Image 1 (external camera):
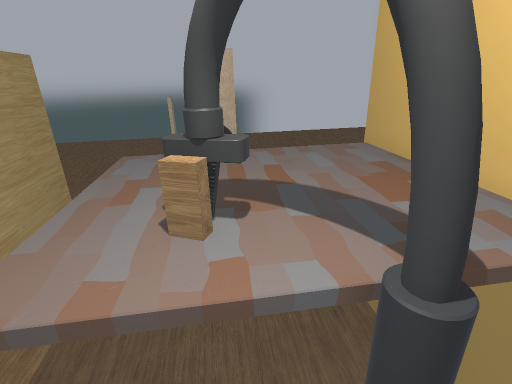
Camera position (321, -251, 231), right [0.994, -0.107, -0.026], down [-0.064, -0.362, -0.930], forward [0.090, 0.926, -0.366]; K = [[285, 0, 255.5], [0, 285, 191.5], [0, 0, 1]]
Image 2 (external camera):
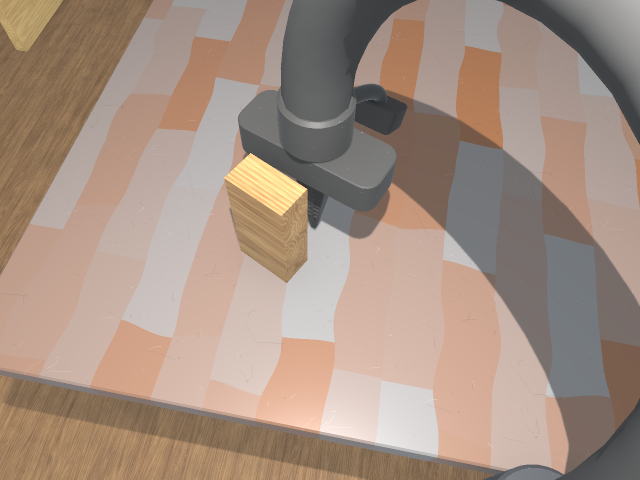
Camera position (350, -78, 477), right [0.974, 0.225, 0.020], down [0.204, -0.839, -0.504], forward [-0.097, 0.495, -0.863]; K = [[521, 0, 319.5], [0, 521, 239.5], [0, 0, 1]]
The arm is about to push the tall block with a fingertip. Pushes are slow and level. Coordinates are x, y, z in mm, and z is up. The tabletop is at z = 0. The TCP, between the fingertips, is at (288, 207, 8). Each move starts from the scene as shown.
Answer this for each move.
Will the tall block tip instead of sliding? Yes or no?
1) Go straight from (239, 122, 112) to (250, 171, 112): Yes
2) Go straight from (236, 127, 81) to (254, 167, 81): Yes
